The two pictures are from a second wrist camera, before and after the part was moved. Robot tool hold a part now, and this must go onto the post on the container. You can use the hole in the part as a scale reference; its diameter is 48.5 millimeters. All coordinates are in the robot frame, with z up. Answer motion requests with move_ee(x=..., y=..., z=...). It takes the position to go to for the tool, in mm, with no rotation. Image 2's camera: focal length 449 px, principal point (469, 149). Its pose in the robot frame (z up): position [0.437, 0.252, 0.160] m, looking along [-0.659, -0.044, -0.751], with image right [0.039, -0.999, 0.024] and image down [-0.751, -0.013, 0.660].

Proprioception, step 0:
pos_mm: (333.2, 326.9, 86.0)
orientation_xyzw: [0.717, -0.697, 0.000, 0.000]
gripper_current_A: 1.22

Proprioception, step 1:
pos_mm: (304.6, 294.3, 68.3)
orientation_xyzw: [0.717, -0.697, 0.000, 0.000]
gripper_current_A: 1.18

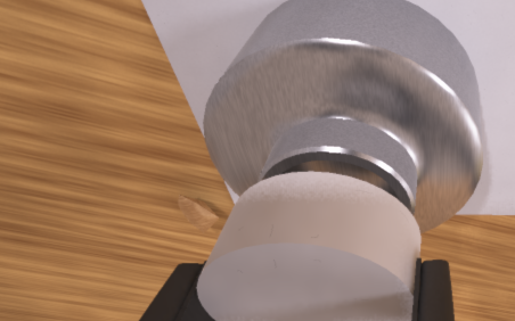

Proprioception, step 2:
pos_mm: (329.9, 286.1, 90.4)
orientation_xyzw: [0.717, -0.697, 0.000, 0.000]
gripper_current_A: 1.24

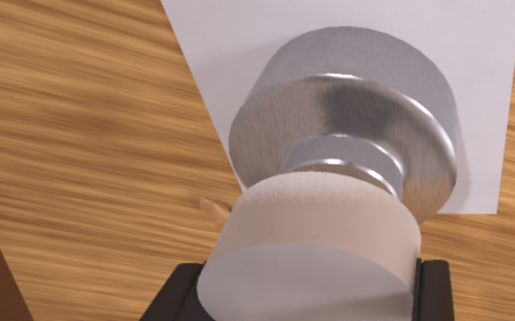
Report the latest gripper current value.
1.24 A
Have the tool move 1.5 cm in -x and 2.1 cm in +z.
move_ee(x=314.9, y=286.1, z=111.4)
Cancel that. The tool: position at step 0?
(333.2, 326.9, 86.0)
